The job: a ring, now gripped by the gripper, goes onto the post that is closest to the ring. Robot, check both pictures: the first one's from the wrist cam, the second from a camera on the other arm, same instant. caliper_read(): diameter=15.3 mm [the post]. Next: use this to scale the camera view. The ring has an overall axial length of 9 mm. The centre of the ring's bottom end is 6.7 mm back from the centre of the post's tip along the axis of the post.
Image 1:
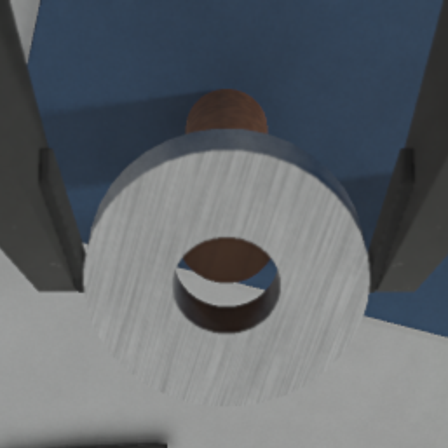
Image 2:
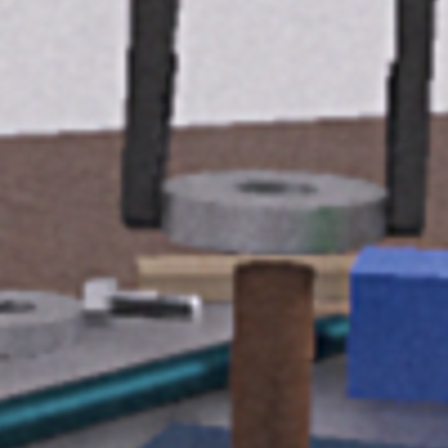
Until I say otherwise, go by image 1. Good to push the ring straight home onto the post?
Yes. It's lined up and straight, so push it straight on.
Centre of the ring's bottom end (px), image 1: (226, 260)
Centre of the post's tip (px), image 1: (226, 239)
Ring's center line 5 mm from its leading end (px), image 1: (226, 275)
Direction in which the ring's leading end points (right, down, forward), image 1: [0.00, -0.55, 0.84]
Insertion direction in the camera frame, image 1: [0.00, -0.55, 0.84]
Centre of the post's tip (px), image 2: (274, 267)
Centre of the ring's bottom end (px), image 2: (275, 233)
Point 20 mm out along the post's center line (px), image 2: (276, 164)
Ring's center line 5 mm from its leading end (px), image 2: (275, 207)
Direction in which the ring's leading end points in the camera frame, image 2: [-0.06, 0.98, 0.19]
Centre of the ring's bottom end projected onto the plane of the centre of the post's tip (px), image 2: (274, 268)
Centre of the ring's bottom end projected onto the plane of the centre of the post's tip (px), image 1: (226, 240)
